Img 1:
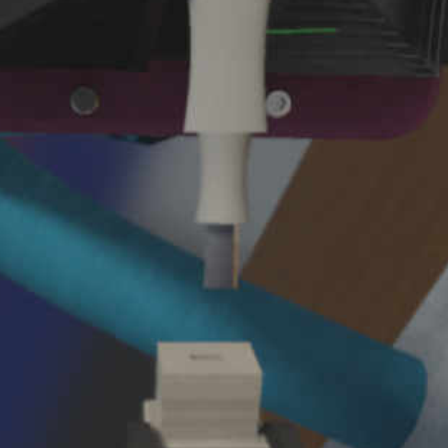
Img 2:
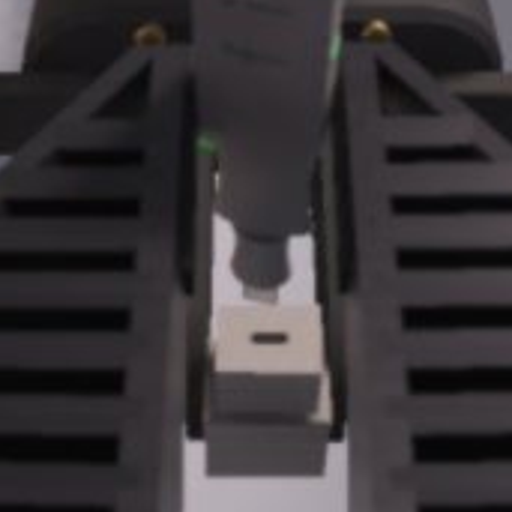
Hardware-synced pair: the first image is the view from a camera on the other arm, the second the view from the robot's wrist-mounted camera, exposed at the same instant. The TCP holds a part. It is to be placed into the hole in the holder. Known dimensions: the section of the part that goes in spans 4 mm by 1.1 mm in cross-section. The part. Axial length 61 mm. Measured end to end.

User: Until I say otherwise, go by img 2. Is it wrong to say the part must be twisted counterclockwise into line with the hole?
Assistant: No
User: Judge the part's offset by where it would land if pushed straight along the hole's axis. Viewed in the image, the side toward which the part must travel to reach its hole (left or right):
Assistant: Right
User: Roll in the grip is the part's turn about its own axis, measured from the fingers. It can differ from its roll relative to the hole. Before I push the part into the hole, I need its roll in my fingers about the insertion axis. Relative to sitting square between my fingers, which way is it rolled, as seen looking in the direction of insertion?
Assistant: Clockwise
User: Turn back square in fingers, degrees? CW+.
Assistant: -15°
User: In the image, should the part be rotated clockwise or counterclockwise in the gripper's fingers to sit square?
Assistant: counterclockwise
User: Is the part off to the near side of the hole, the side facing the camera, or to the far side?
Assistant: near
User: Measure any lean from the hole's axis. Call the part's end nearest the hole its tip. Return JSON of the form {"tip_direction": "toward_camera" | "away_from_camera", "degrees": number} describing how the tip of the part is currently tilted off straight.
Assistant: {"tip_direction": "away_from_camera", "degrees": 10}
